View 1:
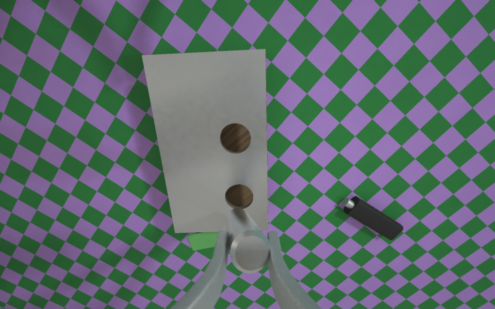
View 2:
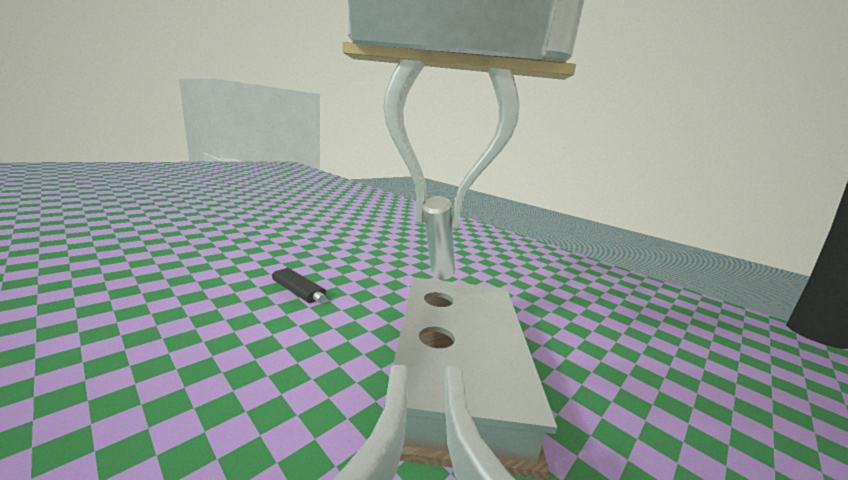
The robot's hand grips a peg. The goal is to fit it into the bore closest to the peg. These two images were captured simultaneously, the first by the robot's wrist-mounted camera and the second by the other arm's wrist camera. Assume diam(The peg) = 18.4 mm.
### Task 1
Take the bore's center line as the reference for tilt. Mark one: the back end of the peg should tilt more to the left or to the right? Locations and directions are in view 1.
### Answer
left
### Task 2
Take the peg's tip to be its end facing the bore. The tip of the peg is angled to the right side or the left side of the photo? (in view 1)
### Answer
It is angled to the left side.
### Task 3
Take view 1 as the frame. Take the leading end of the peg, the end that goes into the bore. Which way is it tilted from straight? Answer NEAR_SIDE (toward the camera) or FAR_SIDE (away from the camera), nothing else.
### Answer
FAR_SIDE
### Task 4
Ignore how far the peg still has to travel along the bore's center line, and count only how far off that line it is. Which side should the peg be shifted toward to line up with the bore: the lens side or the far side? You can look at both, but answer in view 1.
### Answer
the lens side
